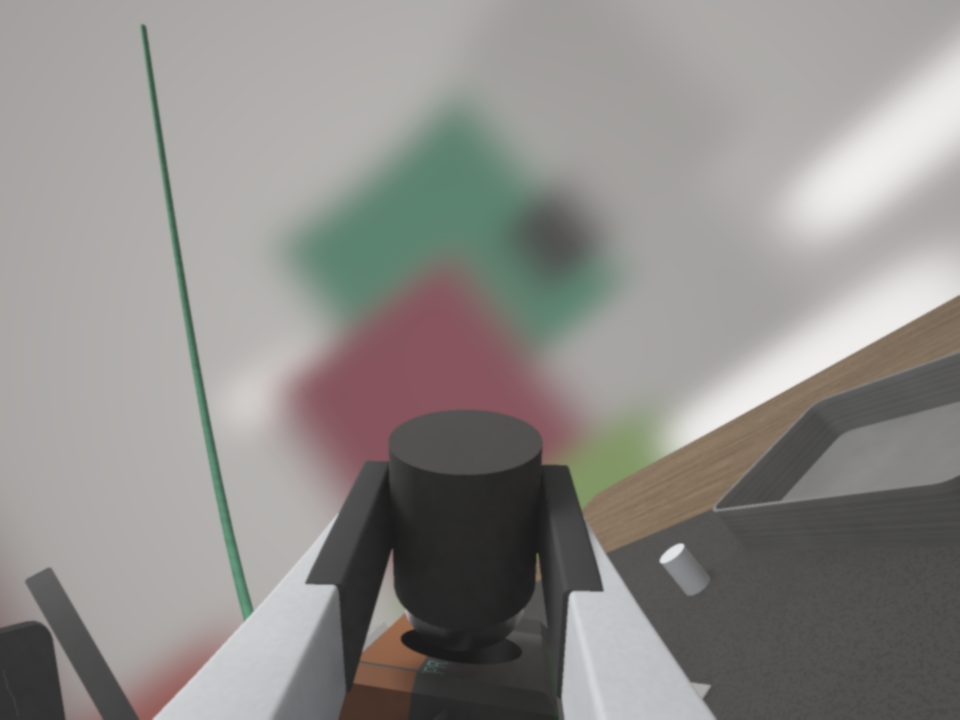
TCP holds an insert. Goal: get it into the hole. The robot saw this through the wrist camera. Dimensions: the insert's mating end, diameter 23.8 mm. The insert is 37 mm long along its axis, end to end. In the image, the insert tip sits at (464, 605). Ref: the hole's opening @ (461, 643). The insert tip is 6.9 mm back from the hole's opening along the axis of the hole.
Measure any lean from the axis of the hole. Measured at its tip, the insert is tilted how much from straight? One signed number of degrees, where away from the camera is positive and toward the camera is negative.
+30°

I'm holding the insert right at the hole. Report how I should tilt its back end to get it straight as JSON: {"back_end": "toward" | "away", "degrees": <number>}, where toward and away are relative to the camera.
{"back_end": "away", "degrees": 30}

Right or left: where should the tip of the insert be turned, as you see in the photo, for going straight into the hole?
left

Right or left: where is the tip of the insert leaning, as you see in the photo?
right
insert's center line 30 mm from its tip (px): (465, 471)
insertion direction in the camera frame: [-0.11, 0.97, -0.23]
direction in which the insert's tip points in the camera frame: [-0.01, 0.96, 0.28]
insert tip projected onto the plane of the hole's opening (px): (460, 643)
